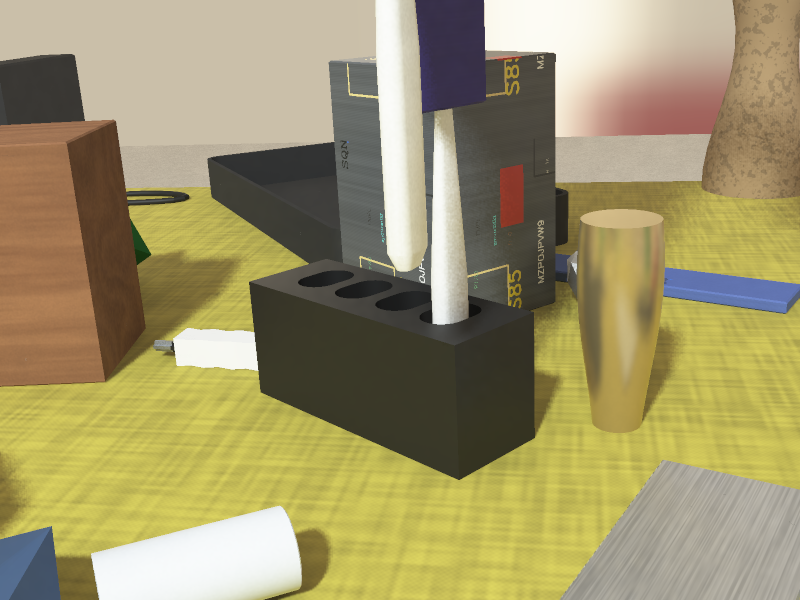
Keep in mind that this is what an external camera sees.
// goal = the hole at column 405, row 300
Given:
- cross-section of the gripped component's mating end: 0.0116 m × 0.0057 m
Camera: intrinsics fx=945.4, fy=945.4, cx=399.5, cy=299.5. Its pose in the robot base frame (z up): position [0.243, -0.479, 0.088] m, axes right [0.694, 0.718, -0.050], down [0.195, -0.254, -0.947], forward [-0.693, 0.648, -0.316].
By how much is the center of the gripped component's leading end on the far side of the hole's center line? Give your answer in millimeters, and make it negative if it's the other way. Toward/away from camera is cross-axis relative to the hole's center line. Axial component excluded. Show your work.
Lower end at (408, 266), hole at (405, 300)
Gap along the axis ≈ 27.9 mm
Pushed straight in, it lands at (414, 387)
Its miss has a component of 86.0 px nearer to the camera
Scale that way ≈ 1.41 px/mm
Offset = 86.0 / 1.41 = 61.0 mm
Final answer: -61.0

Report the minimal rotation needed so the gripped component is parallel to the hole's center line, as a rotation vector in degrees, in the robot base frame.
[0, 0, 0]

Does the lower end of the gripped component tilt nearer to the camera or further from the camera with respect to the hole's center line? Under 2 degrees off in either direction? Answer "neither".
neither

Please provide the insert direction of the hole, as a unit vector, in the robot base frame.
[0.00, 0.00, -1.00]

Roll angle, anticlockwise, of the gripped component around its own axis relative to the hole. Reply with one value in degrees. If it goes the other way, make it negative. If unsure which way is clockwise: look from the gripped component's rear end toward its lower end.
+17

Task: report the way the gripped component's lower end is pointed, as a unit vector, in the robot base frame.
[0.00, 0.00, -1.00]

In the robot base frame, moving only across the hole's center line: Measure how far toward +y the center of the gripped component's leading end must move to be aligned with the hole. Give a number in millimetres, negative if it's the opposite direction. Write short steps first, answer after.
Move to the right ≈ -1.2 mm, along [0.69, 0.72, 0.00]
Move further from the camera ≈ 61.1 mm, along [-0.72, 0.69, 0.00]
y: -1.2 × 0.72 + 61.1 × 0.69 = 41.3 mm
Final answer: +41.3

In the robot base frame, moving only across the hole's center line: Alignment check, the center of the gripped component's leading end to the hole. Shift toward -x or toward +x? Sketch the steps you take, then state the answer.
Move to the right ≈ -1.2 mm, along [0.69, 0.72, 0.00]
Move further from the camera ≈ 61.1 mm, along [-0.72, 0.69, 0.00]
x: -1.2 × 0.69 + 61.1 × -0.72 = -44.8 mm
Final answer: -x
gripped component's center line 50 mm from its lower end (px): (396, 22)
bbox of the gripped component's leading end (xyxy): [396, 262, 420, 271]
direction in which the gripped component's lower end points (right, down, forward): [0.05, 0.95, 0.32]
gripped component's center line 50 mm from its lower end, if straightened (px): (396, 22)
